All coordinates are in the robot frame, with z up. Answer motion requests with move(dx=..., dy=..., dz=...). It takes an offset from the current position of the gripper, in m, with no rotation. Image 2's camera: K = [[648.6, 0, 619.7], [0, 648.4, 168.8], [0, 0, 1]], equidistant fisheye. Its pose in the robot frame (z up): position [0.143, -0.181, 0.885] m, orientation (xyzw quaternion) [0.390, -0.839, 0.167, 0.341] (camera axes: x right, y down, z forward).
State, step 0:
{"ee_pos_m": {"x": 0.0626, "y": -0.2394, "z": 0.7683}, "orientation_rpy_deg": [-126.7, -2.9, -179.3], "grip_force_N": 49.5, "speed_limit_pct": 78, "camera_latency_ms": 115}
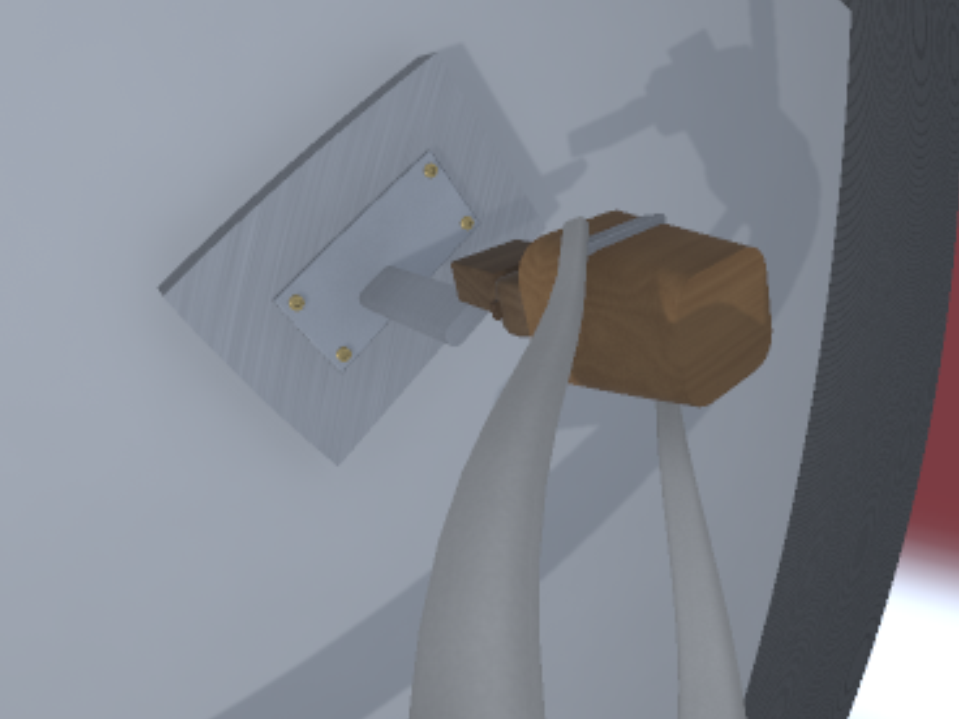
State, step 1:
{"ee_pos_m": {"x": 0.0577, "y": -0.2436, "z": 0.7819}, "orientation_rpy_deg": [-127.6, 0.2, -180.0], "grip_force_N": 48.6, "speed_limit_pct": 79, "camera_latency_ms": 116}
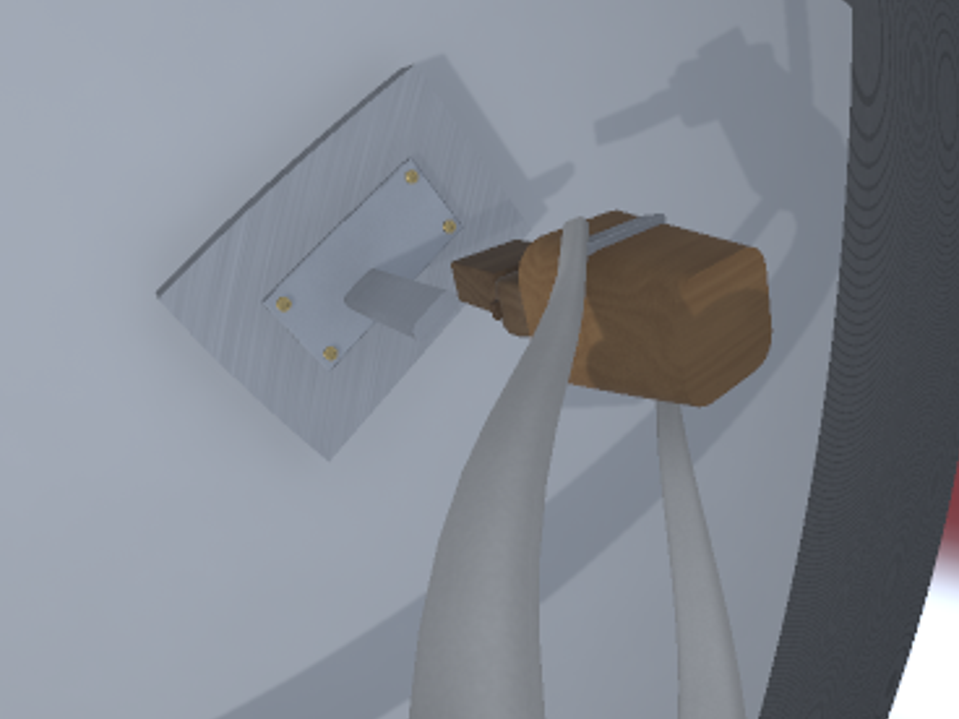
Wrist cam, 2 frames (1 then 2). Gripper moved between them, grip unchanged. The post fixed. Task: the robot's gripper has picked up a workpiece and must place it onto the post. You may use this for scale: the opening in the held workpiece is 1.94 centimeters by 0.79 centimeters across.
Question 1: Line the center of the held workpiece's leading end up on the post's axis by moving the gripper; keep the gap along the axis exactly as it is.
move(dx=-0.0056, dy=0.0171, dz=0.0000)

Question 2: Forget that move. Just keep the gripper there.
move(dx=0.0000, dy=0.0000, dz=0.0000)

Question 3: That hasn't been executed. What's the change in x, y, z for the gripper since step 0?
{"x": -0.0049, "y": -0.0042, "z": 0.0136}

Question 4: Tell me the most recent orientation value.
[-127.6, 0.2, -180.0]
